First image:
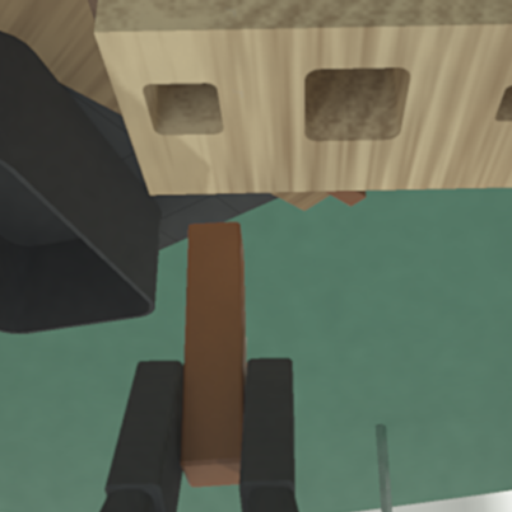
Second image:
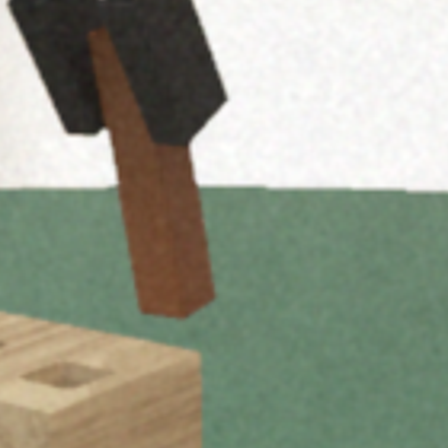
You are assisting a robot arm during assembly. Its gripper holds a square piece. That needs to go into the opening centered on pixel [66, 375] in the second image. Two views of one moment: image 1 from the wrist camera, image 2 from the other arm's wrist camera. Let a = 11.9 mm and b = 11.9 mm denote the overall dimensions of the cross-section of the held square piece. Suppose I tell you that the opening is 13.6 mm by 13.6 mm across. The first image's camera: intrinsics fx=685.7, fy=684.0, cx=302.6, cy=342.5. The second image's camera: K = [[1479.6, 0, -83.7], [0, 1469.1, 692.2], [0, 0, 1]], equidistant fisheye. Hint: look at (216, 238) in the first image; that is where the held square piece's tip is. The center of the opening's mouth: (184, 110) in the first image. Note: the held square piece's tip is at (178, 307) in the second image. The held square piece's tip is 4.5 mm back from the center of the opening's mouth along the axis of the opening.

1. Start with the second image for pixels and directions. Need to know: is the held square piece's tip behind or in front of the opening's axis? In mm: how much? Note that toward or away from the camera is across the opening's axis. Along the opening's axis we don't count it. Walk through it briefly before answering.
The second image: leading end at (178, 307), opening at (66, 375)
The first image: leading end at (216, 238), opening at (184, 110)
Let g be the gap along the axis, d the offset away from the second image's camera, and s the offset to the right in the second image
s ≈ 22.0 mm
In the second image it looks 13.2 mm out along the axis: 0.95 g + 0.3 d - 0.01 s = 13.2
In the first image it looks 9.1 mm across the axis (right is positive): 0.77 d - 0.64 s = 9.1
Solving: g = 4.6 mm, d = 30.1 mm
=> 30.1 mm behind
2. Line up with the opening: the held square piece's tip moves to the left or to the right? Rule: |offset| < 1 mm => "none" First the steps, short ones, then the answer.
Leading end at (178, 307), opening at (66, 375)
Gap along the axis ≈ 4.5 mm
Pushed straight in, it lands at (178, 328)
Its miss has a component of 113.0 px to the right
Scale that way ≈ 5.14 px/mm
Offset = 113.0 / 5.14 = 22.0 mm
=> Left
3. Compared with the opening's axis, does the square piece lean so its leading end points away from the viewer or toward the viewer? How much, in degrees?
6 degrees away
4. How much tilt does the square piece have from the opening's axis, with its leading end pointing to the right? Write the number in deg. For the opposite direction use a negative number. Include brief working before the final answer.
Leading end at (178, 307)
30 mm back along its center line: (154, 168)
If it were straight, that would be at (174, 163)
The difference has a component of 20.5 px to the left
At about 5.11 px/mm, that's 20.5 / 5.11 = 4.0 mm
Its tail end leans asin(4.0 / 30) = 8° that way, so its leading end points to the right
=> 8
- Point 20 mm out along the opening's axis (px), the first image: (179, 199)
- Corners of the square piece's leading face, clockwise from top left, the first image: (191, 224), (237, 221), (241, 251), (197, 254)
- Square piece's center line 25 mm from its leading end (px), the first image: (216, 325)
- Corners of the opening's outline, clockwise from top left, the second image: (14, 377), (62, 360), (117, 372), (70, 390)
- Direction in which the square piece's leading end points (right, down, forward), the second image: [0.22, 0.80, 0.55]
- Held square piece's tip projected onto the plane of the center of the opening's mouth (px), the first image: (217, 221)
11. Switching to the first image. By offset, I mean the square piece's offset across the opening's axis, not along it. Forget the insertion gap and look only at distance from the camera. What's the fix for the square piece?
Move it toward the camera.
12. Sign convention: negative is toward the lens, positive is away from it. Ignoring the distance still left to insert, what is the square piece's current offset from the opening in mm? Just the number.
36.6
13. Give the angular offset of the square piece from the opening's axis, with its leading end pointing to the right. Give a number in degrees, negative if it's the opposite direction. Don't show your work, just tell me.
-1
